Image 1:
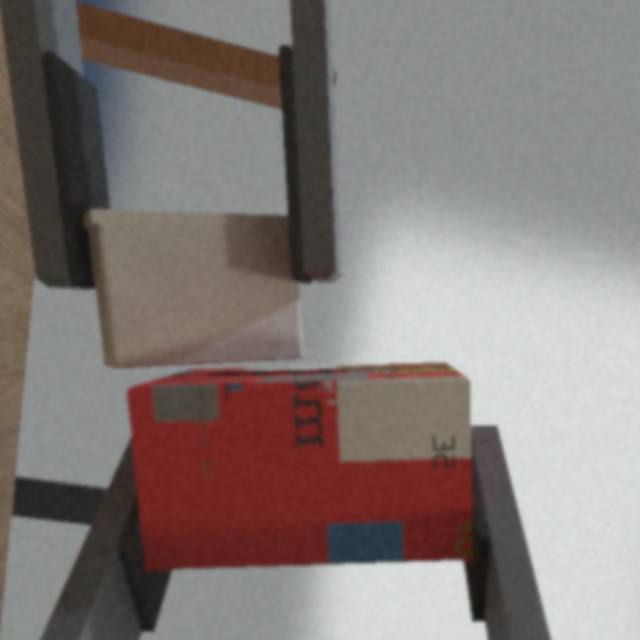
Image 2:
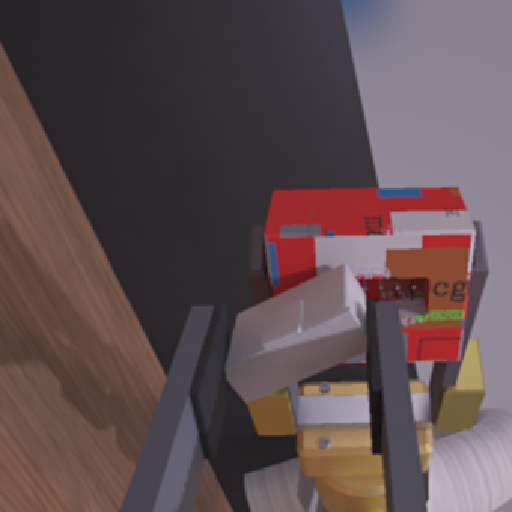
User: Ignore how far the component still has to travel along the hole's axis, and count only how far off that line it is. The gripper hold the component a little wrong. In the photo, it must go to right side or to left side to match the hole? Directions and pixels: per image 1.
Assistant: Right side

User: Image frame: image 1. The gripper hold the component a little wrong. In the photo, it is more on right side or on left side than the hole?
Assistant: Left side
